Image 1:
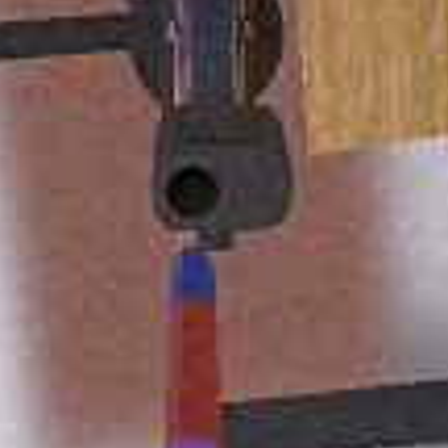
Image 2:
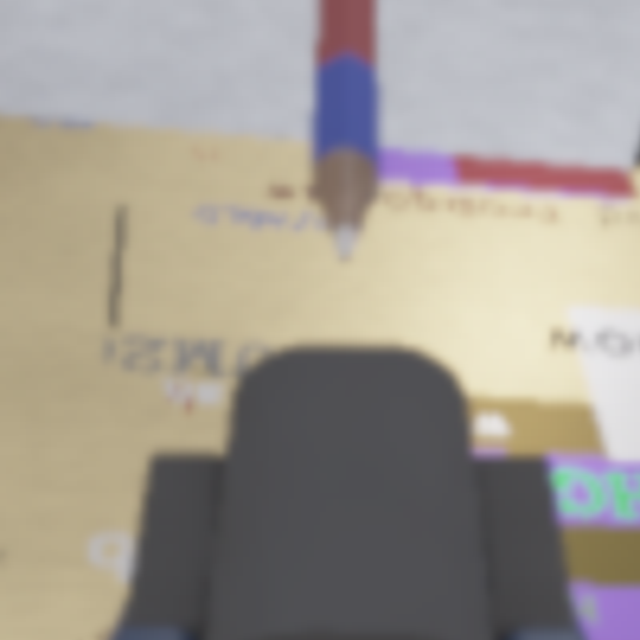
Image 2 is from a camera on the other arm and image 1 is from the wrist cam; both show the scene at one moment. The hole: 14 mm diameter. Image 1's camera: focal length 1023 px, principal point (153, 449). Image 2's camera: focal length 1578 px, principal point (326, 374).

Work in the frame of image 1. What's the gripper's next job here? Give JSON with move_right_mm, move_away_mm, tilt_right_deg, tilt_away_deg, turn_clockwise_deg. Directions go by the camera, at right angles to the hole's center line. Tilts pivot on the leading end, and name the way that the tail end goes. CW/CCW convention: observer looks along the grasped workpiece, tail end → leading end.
{"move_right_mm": 0.0, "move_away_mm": 0.9, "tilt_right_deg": 0, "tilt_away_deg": 0, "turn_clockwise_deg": 0}
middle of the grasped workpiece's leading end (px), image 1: (192, 234)
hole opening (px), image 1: (192, 192)
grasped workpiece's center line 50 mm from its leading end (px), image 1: (193, 338)
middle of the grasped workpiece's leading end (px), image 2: (344, 259)
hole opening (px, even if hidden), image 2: (352, 426)
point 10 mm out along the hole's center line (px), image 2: (353, 362)
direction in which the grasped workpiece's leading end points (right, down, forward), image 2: [-0.01, 0.61, -0.79]
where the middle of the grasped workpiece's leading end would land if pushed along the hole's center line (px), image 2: (343, 427)
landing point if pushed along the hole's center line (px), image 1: (192, 189)
